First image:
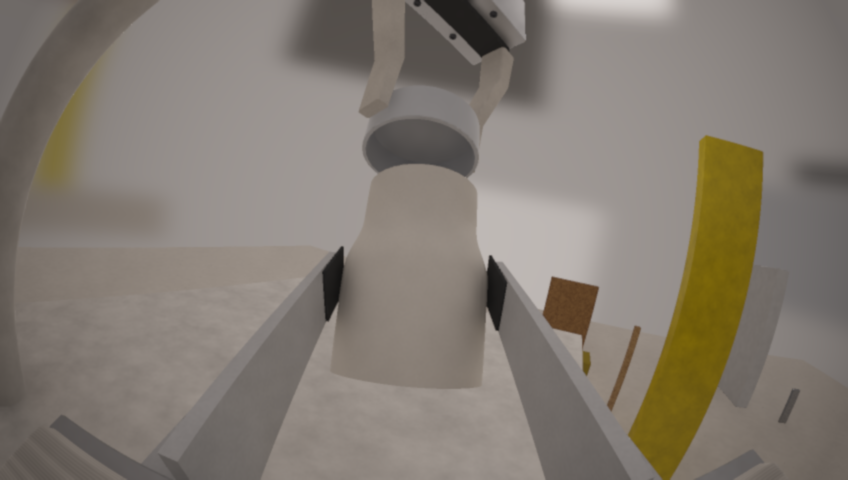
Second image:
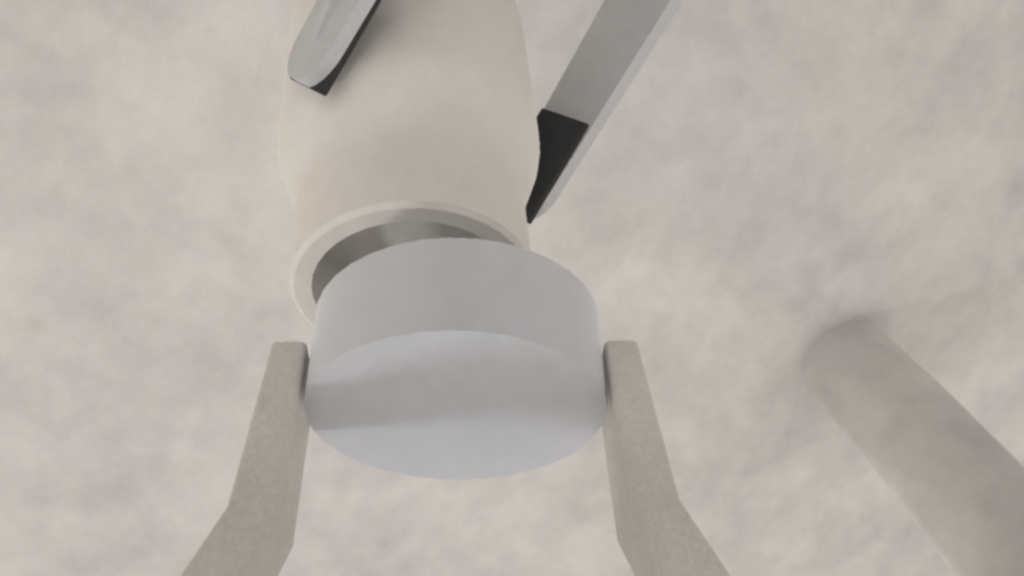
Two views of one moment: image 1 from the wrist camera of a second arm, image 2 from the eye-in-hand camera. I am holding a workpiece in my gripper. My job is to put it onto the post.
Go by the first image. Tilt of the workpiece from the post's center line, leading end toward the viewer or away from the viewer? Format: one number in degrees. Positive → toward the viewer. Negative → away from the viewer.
4

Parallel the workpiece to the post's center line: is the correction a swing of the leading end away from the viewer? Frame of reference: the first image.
Yes

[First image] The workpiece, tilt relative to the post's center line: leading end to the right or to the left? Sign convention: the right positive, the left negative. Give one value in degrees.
-1

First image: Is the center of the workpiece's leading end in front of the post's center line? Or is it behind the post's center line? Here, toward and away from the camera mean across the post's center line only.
In front
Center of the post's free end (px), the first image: (423, 192)
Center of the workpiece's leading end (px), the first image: (419, 157)
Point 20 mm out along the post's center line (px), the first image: (427, 152)
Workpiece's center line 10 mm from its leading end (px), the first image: (422, 139)
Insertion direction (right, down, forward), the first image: [-0.08, 0.93, -0.36]
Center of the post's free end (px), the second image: (413, 289)
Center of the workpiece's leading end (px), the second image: (458, 326)
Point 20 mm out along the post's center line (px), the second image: (415, 382)
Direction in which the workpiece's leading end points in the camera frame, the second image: [-0.02, -0.80, 0.60]
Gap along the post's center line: 11 mm
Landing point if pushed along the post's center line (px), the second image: (455, 275)
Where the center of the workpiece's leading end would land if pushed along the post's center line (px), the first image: (416, 181)
